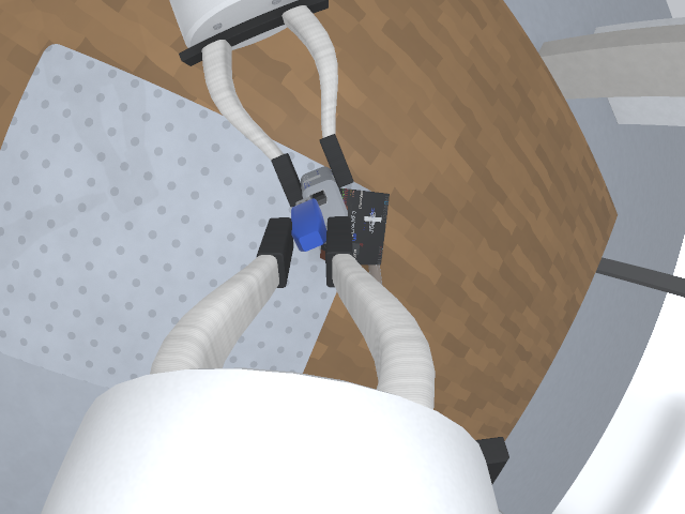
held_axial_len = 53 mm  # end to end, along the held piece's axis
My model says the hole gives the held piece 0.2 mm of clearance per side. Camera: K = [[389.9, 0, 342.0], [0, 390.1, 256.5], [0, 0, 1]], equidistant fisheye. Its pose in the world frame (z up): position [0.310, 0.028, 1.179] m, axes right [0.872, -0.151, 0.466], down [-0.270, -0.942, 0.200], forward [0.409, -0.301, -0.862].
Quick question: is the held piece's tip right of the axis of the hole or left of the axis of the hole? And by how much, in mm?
left, 7.5 mm
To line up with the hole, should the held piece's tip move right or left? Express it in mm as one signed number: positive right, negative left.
7.5
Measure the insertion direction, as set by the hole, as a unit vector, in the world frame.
[0.36, 0.21, -0.91]
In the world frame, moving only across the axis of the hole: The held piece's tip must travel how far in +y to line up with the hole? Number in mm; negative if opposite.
0.6
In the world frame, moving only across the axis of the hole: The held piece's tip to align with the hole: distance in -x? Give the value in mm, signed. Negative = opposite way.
-6.9
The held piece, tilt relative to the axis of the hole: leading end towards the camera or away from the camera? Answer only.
away
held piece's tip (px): (305, 205)
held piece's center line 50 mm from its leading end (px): (310, 238)
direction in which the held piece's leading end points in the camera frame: [-0.13, -0.39, 0.91]
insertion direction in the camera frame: [-0.14, -0.48, 0.87]
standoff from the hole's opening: 4.2 mm
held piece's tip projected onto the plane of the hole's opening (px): (305, 202)
